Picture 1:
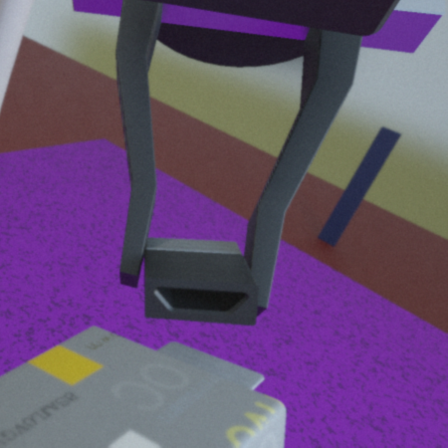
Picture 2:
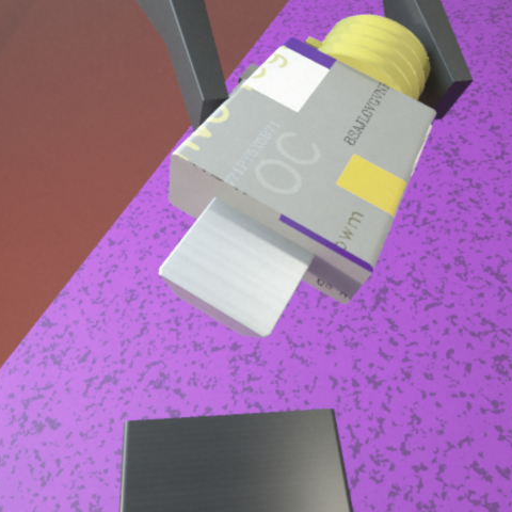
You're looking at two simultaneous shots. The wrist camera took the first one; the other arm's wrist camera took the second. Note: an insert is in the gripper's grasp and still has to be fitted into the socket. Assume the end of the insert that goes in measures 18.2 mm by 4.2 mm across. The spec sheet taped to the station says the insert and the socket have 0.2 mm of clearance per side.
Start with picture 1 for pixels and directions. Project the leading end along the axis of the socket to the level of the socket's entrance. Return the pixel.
(203, 319)

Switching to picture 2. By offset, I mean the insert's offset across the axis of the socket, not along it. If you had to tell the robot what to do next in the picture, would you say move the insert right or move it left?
I'd say move it right.

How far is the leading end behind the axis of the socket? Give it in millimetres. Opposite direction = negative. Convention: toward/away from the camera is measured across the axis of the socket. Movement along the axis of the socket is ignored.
3.9

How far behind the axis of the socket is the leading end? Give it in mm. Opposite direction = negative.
3.9

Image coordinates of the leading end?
(209, 310)

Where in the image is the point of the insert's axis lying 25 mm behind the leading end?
(289, 191)

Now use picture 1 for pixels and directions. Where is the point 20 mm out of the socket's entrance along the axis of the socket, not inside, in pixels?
(213, 355)

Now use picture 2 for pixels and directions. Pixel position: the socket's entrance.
(228, 427)

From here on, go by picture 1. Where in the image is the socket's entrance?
(200, 301)

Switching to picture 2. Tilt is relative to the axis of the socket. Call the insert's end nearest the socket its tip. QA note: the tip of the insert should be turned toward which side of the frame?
Right

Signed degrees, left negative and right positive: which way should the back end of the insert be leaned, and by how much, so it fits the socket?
-35°

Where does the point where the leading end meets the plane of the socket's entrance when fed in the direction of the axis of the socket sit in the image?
(216, 439)

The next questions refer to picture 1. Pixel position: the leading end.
(215, 367)

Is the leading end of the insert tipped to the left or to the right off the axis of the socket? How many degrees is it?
31 deg right
